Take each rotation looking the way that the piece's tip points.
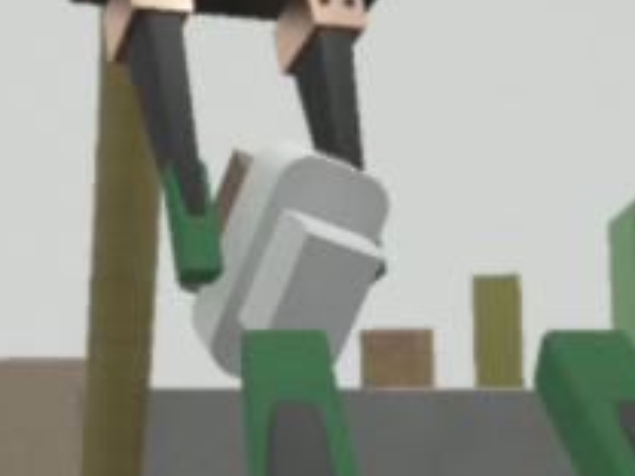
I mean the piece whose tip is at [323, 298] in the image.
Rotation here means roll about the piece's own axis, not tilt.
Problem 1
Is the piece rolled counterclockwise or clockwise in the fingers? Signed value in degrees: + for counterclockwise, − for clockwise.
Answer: 16
